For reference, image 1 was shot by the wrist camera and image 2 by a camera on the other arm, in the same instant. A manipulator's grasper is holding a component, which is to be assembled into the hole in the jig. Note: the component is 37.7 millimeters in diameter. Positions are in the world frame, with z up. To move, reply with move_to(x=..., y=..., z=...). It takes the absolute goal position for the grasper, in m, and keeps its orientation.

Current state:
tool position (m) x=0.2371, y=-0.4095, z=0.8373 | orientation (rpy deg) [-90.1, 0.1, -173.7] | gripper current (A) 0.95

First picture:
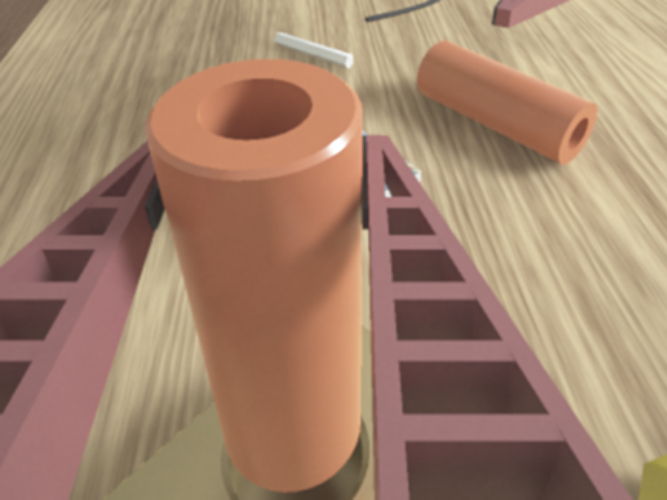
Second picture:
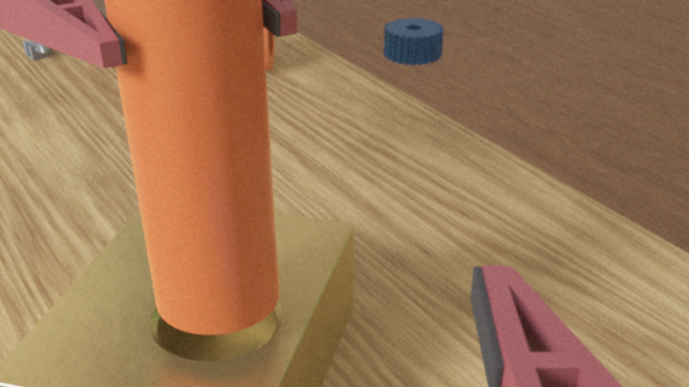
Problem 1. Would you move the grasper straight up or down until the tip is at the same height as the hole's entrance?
move_to(x=0.2371, y=-0.4095, z=0.8270)

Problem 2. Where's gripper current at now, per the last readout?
0.95 A

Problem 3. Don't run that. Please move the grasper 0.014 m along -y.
move_to(x=0.2371, y=-0.4235, z=0.8373)
